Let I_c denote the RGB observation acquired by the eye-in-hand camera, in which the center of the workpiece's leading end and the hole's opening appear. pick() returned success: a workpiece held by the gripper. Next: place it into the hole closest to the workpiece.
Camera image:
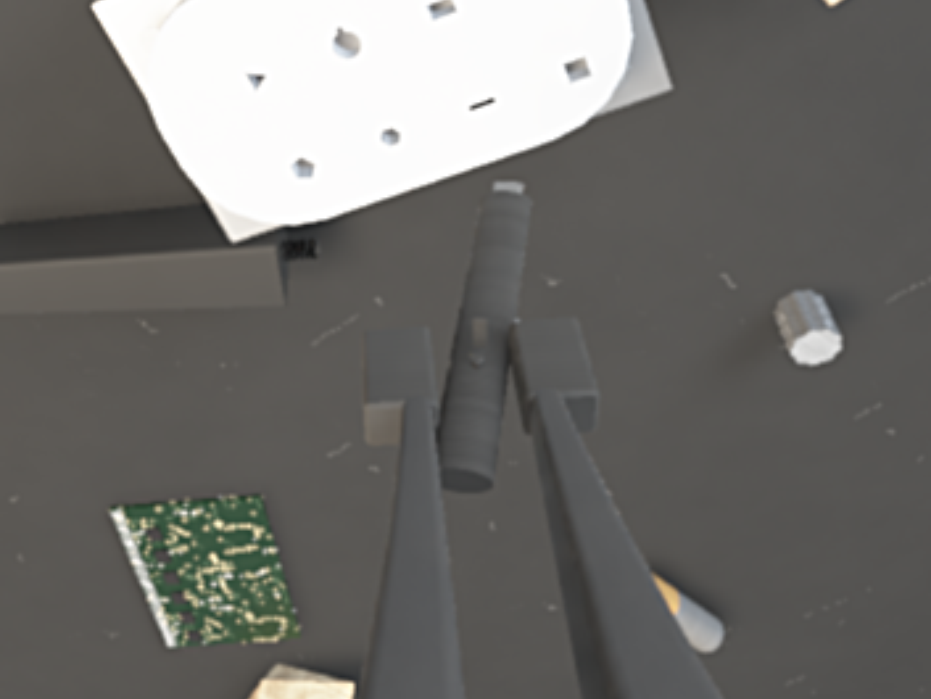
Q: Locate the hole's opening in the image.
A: (481, 104)
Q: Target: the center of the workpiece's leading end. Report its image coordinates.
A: (508, 183)
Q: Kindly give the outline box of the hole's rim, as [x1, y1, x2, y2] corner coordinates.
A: [467, 96, 496, 111]
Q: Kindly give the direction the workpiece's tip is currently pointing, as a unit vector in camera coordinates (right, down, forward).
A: [0.18, -0.57, 0.80]
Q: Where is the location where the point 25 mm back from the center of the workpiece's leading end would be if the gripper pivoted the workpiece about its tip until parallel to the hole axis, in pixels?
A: (519, 274)
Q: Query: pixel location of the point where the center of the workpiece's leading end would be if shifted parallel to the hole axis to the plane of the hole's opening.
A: (501, 123)
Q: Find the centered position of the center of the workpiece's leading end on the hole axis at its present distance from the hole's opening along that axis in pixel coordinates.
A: (486, 163)
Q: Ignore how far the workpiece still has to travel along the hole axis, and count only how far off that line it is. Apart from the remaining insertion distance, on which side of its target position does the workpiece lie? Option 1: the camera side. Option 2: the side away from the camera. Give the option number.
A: 2
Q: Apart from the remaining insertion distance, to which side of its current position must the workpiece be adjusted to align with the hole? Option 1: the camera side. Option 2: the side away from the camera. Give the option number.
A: 1
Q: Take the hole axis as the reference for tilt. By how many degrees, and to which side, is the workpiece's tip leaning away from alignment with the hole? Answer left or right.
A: 9 degrees, right
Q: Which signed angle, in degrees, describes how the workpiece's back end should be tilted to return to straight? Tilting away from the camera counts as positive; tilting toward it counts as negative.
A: -3°
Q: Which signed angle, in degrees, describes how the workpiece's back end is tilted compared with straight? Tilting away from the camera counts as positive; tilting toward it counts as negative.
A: +3°
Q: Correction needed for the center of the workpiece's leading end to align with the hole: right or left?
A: left
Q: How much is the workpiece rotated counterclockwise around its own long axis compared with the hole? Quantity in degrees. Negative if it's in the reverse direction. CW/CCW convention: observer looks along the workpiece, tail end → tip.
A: -21
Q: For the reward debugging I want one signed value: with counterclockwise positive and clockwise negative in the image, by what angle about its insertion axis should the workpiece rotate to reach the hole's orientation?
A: 21°
